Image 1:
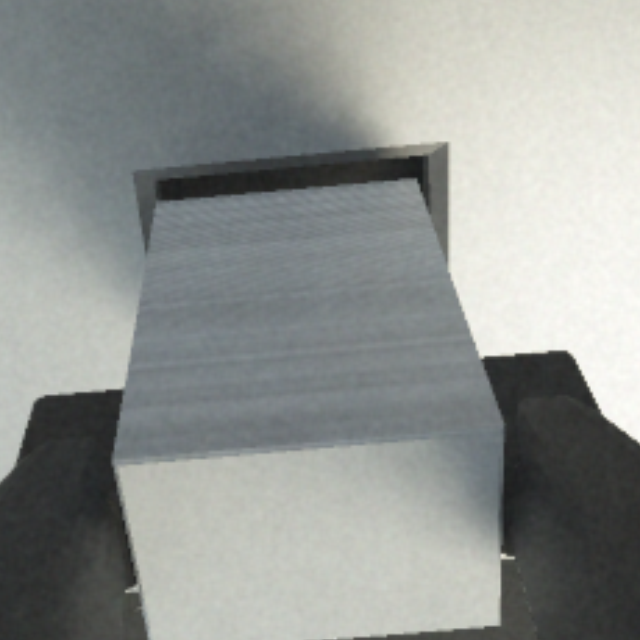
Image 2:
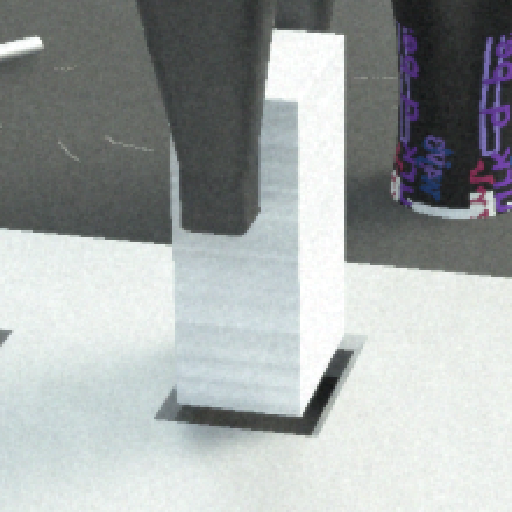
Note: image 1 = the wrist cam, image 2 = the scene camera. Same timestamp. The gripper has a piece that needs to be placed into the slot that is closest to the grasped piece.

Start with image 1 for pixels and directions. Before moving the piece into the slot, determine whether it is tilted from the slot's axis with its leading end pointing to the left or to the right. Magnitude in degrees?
0°
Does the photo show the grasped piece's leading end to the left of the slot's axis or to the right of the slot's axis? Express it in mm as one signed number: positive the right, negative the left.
-0.8
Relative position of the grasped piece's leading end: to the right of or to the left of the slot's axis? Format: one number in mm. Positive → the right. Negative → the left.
-0.8
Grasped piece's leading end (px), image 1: [292, 270]
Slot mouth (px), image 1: [299, 264]
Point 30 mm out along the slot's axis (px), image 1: [314, 395]
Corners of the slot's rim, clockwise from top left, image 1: [152, 186], [431, 160], [433, 335], [179, 358]
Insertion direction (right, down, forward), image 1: [-0.04, -0.55, 0.83]
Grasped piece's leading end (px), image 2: [263, 368]
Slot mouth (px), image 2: [264, 375]
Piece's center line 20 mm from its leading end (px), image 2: [261, 253]
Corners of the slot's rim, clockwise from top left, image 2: [225, 326], [354, 339], [307, 429], [169, 414]
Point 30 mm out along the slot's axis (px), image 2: [262, 201]
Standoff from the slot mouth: 1.6 mm
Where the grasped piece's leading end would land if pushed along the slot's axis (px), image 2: [263, 378]
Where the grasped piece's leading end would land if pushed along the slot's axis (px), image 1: [292, 264]
